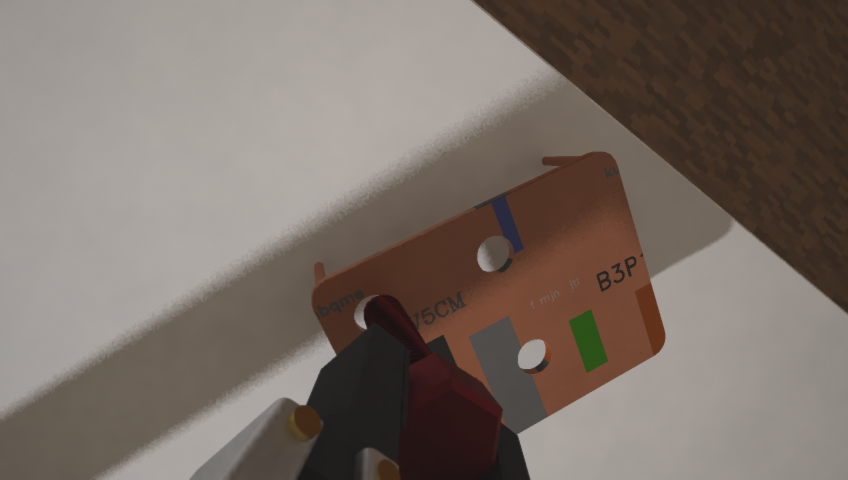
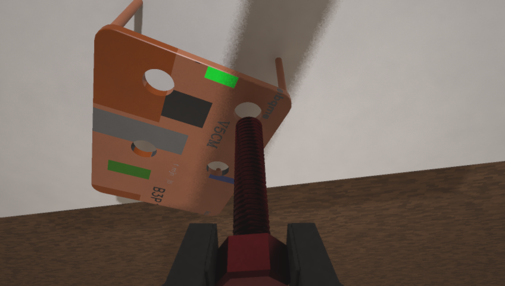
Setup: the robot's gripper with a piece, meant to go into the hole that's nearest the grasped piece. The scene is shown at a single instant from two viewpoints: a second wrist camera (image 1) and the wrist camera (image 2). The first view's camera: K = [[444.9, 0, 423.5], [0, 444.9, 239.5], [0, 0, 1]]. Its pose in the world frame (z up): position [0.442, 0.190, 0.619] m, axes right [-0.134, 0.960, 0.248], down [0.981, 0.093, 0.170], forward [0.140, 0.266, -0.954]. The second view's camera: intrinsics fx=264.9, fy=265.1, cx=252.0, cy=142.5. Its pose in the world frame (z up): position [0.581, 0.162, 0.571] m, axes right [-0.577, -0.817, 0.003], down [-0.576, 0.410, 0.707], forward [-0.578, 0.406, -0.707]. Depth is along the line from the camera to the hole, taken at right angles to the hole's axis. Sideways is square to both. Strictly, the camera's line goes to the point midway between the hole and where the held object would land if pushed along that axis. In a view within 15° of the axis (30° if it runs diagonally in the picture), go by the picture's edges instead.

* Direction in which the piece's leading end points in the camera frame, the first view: [-0.23, -0.15, 0.96]
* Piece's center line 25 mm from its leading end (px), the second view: (249, 157)
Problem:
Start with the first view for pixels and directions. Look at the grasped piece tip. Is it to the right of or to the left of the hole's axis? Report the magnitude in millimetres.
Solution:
3.1 mm right
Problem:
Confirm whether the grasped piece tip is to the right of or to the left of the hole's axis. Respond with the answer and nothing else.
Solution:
Right
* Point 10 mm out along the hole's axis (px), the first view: (378, 323)
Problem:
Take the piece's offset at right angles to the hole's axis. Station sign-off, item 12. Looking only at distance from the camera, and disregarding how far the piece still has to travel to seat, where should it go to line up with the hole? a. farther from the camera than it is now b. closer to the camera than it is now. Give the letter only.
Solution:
a
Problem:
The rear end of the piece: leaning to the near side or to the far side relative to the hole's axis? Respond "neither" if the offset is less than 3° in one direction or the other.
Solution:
neither
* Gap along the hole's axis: 7.2 mm
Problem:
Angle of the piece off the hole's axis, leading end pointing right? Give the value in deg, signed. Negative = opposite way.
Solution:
0
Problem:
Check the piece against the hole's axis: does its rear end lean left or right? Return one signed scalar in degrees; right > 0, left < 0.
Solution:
0
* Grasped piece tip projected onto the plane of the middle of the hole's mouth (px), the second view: (248, 118)
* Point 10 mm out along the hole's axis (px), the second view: (247, 124)
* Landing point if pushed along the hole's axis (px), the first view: (380, 307)
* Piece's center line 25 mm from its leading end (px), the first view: (393, 336)
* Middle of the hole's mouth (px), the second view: (247, 113)
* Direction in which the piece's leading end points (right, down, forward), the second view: [-0.03, -0.71, 0.71]
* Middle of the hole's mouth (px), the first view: (375, 314)
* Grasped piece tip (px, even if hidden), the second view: (248, 126)
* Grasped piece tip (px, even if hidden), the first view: (383, 313)
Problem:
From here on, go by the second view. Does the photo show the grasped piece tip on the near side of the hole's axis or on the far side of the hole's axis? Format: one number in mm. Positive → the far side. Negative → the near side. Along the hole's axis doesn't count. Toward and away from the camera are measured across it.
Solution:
3.7
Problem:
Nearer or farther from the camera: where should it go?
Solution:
nearer
